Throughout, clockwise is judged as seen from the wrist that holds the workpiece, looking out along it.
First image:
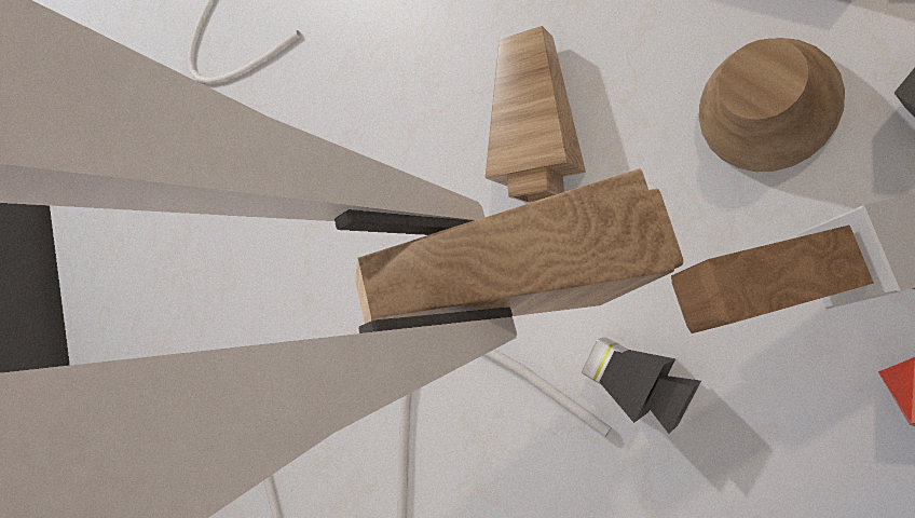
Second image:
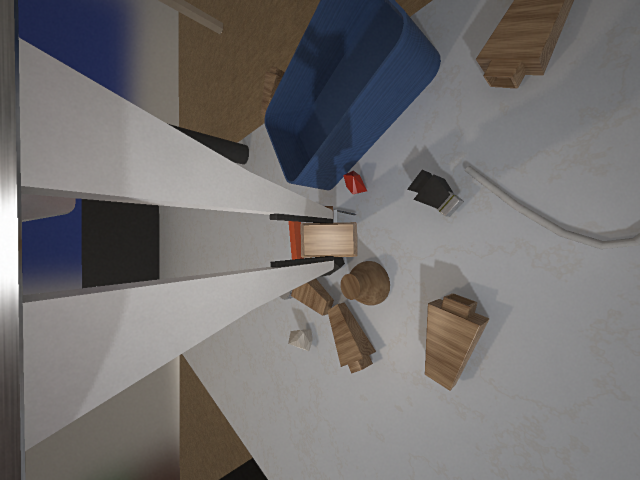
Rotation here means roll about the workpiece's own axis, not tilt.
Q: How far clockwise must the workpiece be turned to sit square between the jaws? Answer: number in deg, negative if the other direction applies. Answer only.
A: 0.0
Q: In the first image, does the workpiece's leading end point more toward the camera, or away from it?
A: away
